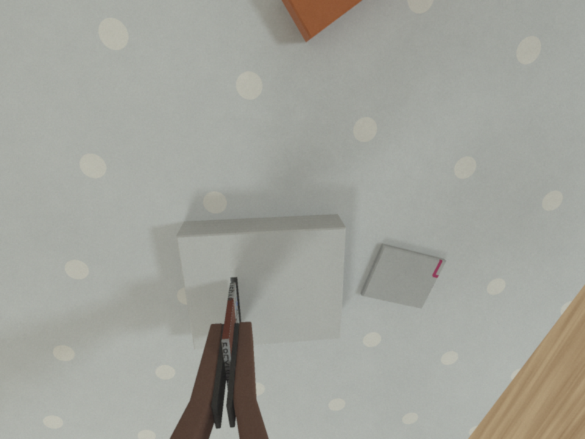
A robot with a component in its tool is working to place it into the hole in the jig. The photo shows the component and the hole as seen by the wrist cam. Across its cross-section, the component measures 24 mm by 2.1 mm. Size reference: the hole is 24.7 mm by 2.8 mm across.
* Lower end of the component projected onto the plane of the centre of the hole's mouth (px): (235, 303)
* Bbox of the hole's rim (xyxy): [230, 276, 241, 327]
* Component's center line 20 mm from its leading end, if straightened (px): (231, 344)
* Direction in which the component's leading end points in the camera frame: [-0.09, -0.37, 0.92]
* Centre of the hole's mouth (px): (236, 303)
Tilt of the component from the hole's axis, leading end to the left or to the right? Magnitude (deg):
0°
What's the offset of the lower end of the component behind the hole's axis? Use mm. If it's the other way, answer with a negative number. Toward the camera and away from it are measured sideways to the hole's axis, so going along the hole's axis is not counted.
0.1
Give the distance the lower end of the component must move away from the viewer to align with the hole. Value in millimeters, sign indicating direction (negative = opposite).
-0.1
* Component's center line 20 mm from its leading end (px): (231, 344)
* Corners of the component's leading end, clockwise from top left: (230, 282), (235, 282), (240, 332), (235, 332)
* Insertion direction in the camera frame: [-0.09, -0.37, 0.92]
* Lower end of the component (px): (235, 308)
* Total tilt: 0°
